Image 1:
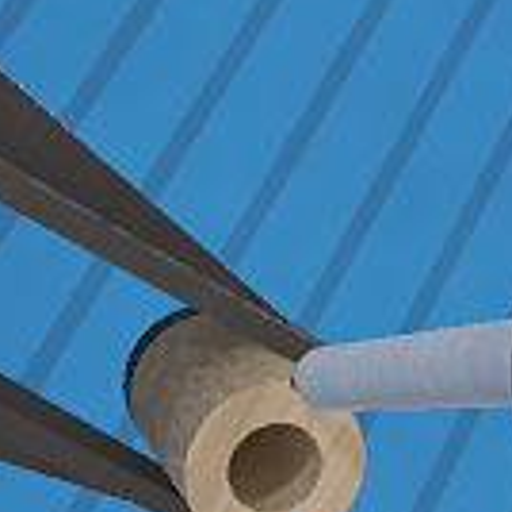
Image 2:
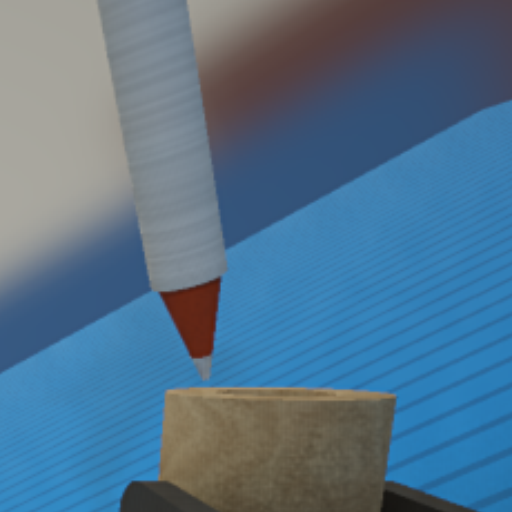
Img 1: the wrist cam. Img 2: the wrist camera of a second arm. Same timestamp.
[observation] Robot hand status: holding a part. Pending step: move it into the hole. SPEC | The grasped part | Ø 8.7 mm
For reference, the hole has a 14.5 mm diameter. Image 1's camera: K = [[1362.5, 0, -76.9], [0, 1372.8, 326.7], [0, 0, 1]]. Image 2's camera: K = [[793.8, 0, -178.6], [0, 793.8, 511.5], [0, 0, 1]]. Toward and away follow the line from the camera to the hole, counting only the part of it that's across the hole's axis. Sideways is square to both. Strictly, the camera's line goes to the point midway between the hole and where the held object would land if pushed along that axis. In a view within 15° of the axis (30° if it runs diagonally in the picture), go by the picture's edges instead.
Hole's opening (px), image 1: (275, 468)
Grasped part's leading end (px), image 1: (290, 382)
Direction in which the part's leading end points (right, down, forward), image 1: [-0.09, 0.07, 0.99]
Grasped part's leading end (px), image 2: (205, 378)
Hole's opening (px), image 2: (274, 392)
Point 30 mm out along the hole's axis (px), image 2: (299, 160)
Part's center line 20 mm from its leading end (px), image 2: (179, 223)
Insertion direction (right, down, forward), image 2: [0.01, 0.98, 0.21]
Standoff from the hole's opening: 2 mm
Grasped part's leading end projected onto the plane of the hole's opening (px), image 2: (204, 397)
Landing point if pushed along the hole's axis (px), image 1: (284, 377)
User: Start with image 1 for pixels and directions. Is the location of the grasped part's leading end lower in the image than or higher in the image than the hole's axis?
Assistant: Higher
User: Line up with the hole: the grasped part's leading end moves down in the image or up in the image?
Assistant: Down
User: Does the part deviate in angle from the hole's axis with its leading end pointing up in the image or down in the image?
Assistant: Down
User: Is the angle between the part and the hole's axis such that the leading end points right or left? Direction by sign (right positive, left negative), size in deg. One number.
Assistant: -1
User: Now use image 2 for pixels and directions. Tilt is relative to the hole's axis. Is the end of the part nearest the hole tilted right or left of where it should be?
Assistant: right
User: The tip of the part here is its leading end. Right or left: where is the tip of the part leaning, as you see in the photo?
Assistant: right
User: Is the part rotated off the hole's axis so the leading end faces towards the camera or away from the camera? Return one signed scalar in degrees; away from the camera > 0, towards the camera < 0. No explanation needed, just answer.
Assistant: 18
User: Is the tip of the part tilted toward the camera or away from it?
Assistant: away
